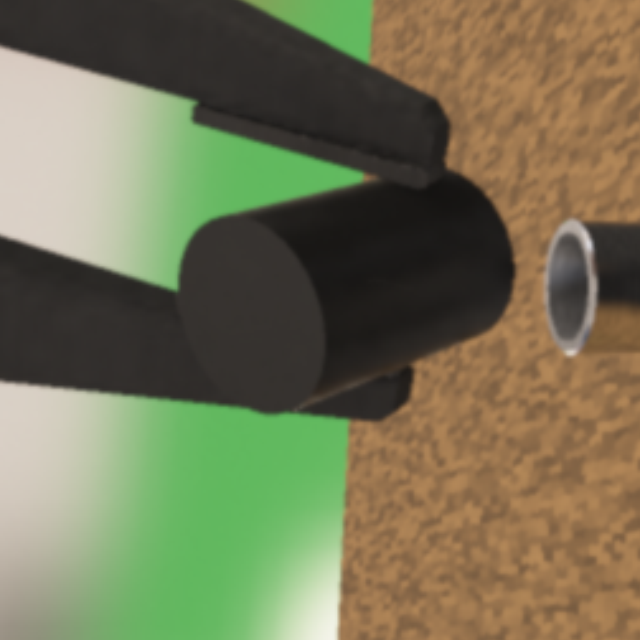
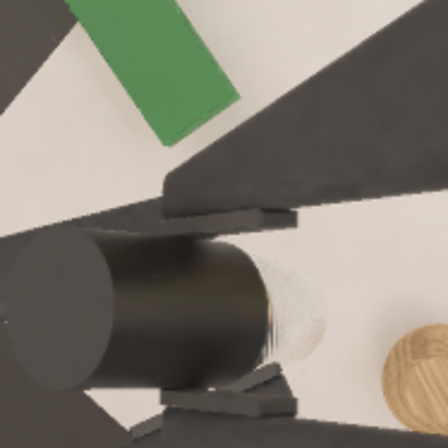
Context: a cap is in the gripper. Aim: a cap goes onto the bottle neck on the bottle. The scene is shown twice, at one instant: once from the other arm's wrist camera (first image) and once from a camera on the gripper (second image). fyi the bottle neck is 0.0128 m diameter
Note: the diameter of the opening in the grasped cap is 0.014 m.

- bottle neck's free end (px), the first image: x=567, y=286
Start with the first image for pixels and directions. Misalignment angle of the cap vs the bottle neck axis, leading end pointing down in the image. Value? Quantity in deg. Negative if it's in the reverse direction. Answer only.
-14
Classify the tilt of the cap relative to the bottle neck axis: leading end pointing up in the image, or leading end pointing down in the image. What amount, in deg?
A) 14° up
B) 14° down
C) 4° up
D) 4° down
A
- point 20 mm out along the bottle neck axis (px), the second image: x=135, y=311
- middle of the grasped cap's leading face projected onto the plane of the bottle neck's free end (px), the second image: x=230, y=314
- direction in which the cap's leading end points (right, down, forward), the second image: [0.67, 0.03, 0.75]
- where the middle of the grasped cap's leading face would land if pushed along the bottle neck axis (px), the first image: x=544, y=255
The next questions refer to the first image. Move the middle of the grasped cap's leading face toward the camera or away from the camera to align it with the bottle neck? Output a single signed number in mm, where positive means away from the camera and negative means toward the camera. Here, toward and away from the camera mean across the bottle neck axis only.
-6
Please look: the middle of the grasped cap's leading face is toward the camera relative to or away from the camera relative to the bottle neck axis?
away
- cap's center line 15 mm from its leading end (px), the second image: x=118, y=310
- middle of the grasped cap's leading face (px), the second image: x=215, y=314
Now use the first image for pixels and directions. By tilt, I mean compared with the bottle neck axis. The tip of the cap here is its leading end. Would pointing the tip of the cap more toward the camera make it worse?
No
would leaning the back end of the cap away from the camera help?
yes
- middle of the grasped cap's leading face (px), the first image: x=447, y=253
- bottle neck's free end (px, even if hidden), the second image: x=174, y=312
